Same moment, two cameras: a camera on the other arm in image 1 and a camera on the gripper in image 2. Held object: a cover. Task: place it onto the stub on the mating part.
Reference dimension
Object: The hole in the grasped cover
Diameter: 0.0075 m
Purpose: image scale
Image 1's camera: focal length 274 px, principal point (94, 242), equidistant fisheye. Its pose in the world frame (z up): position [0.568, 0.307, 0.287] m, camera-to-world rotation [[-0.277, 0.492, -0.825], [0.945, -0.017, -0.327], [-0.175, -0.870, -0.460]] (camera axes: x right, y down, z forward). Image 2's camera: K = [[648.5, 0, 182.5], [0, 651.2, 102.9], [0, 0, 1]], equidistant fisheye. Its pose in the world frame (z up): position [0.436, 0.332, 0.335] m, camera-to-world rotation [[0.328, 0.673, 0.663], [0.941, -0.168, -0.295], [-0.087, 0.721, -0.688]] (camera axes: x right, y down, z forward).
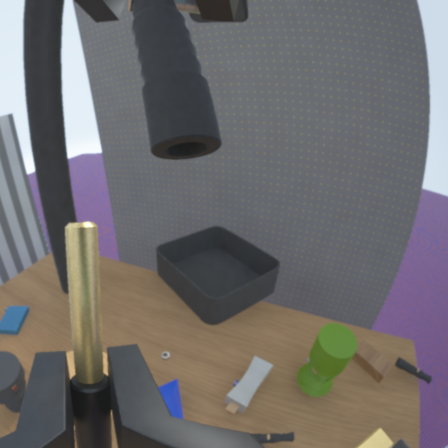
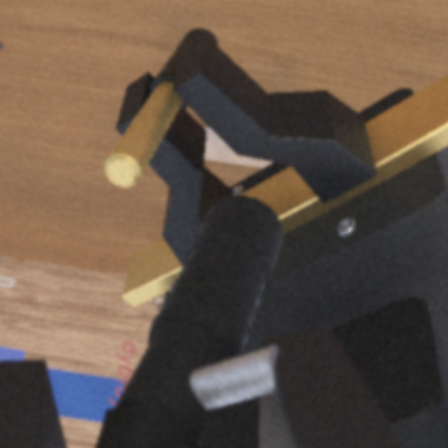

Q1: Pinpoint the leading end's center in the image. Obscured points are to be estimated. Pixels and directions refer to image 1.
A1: (186, 149)
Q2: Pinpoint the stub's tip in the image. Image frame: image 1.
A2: (81, 222)
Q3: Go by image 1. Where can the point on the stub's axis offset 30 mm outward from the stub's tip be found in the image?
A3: (75, 93)
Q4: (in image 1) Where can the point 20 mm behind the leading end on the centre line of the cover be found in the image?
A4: (167, 57)
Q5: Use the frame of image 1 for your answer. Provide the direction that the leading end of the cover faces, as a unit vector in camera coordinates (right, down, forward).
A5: [0.08, 1.00, -0.01]
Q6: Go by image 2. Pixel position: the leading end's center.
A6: (244, 229)
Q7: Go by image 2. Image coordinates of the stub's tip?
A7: (120, 172)
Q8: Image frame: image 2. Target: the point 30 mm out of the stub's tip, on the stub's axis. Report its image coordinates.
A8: (59, 271)
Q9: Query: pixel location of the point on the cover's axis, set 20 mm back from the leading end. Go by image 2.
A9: (212, 303)
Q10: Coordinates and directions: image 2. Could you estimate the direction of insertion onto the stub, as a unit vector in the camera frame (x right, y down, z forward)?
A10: [0.21, -0.38, 0.90]
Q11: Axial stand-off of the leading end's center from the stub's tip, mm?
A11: 12.0 mm
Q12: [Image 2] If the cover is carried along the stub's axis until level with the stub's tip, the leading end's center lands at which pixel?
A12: (253, 191)
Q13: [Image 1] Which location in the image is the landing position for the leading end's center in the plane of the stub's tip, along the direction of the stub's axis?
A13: (191, 219)
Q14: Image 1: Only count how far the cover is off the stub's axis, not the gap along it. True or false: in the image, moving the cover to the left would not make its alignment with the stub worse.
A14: True
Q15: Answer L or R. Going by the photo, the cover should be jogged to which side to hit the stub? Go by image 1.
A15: L
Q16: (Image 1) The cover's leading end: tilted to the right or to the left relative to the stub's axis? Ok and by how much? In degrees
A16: 3 degrees right
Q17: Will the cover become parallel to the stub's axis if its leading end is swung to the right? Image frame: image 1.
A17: no
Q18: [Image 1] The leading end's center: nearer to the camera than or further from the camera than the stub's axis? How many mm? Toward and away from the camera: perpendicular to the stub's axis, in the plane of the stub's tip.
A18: 11.9 mm nearer
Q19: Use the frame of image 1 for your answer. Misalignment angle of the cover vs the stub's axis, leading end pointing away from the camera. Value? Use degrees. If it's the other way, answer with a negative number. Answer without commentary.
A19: -5
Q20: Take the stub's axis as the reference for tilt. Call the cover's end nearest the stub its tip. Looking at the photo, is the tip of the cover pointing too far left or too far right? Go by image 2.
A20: It's pointing too far right.
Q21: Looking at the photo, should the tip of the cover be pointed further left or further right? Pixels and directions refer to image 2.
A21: It should be pointed further left.
